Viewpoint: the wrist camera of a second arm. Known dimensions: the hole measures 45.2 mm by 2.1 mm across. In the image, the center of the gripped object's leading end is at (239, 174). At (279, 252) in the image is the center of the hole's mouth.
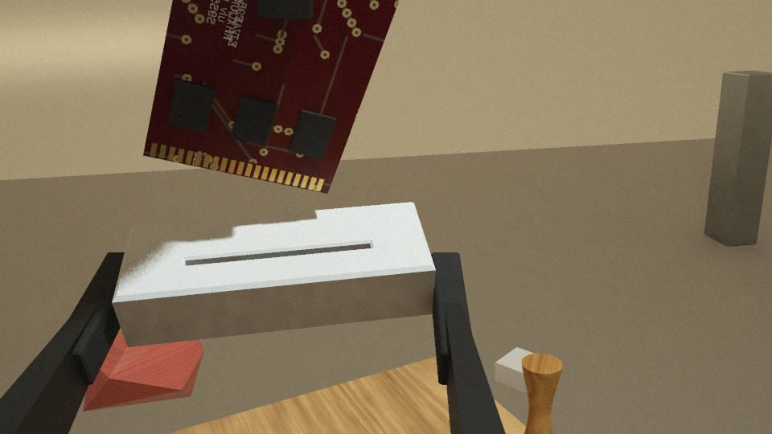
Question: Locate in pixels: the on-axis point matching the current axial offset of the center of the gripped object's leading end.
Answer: (272, 200)
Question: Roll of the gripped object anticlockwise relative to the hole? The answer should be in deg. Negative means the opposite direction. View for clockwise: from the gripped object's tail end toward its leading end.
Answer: +1
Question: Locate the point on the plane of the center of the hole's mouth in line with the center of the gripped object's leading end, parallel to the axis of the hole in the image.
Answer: (247, 225)
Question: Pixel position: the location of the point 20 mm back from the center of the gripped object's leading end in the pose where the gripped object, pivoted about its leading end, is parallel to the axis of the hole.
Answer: (228, 100)
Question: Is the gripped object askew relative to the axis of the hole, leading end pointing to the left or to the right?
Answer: left
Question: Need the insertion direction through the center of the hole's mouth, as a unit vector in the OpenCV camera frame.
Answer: [-0.01, 0.79, 0.61]
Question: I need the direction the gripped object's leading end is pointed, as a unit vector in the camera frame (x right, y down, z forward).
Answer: [-0.35, 0.80, 0.49]
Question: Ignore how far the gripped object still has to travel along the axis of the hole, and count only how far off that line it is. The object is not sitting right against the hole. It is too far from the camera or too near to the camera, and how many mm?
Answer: Too far from the camera, by 13 mm.
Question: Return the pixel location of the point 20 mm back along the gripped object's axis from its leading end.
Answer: (260, 101)
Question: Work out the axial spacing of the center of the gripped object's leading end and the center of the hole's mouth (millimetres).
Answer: 16 mm
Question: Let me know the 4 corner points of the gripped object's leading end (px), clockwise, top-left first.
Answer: (145, 152), (325, 190), (326, 194), (144, 156)
